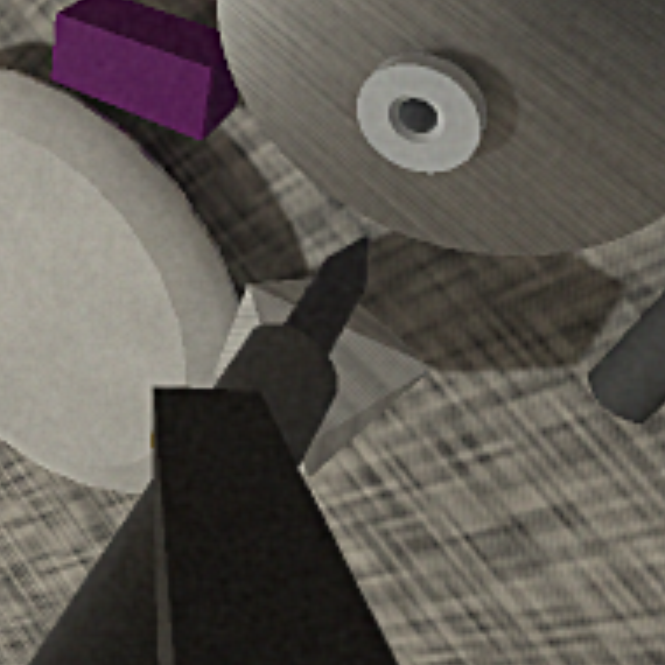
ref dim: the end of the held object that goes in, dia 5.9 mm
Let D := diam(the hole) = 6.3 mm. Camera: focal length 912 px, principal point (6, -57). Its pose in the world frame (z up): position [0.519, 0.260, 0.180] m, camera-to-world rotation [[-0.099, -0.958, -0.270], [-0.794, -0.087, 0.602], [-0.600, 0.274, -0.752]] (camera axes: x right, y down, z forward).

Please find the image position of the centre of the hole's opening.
(416, 118)
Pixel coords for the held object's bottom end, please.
(365, 238)
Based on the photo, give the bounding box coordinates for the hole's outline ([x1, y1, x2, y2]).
[396, 101, 436, 136]
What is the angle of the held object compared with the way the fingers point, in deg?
33 degrees
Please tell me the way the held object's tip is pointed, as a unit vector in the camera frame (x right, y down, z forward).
[0.61, -0.30, 0.73]
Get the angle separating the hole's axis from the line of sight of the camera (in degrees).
30 degrees
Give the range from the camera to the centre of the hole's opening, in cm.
17.1 cm
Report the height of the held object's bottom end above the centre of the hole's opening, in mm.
37.1 mm
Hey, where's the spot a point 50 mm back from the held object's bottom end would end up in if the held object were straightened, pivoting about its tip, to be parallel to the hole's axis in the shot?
(205, 511)
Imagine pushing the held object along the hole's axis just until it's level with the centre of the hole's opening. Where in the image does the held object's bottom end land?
(433, 123)
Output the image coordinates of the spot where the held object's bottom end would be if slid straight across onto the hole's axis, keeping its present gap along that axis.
(345, 231)
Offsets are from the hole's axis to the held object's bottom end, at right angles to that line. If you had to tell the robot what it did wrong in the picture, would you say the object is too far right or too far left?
I'd say it's too far right.
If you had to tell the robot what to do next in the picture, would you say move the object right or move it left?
I'd say move it left.
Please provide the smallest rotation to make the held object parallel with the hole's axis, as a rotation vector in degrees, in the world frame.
[1, 2, 0]
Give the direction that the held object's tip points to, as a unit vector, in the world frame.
[0.03, -0.02, -1.00]
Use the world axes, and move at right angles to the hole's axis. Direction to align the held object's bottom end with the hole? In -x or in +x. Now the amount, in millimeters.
+x, 0.2 mm
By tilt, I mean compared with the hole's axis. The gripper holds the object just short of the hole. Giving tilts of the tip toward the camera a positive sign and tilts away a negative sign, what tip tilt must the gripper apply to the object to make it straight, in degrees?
-2°
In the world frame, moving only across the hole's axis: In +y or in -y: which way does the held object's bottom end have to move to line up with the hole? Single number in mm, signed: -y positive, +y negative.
-2.7
